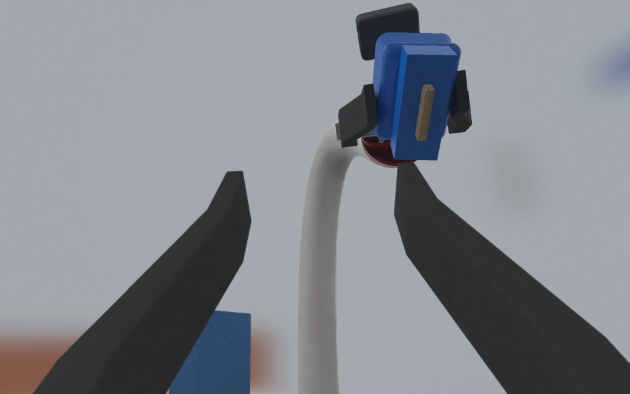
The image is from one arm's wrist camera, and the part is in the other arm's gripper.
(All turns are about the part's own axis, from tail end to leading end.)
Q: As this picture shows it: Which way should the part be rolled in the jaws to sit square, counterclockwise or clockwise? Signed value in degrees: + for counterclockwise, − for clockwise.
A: +10
